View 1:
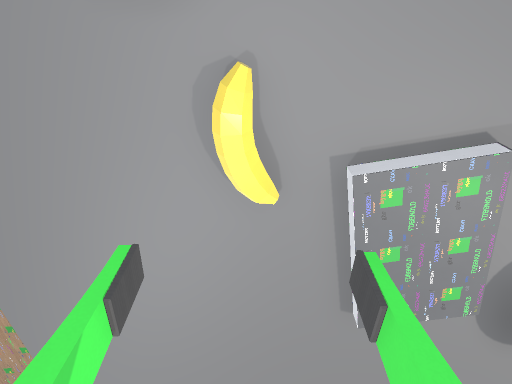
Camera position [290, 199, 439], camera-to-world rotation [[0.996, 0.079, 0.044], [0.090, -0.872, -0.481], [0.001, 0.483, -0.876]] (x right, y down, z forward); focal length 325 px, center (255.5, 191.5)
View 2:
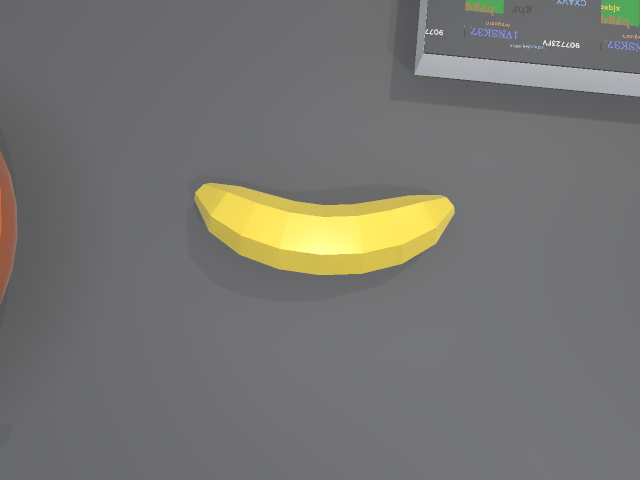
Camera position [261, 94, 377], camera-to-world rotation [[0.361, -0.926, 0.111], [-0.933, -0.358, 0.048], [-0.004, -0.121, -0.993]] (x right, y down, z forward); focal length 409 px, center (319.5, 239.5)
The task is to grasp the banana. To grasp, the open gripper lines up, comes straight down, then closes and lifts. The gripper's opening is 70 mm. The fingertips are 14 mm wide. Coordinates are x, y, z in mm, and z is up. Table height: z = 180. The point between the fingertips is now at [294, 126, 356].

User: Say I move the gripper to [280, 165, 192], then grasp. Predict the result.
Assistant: It slips out of the fingers as they lift.

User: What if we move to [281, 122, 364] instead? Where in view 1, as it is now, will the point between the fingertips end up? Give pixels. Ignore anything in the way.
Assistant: [207, 287]

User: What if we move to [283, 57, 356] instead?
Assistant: [211, 383]

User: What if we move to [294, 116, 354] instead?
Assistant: [245, 282]

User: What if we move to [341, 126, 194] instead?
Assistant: [313, 126]

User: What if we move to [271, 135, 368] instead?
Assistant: [168, 262]

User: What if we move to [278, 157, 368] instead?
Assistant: [195, 196]

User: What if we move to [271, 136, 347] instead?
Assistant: [183, 217]
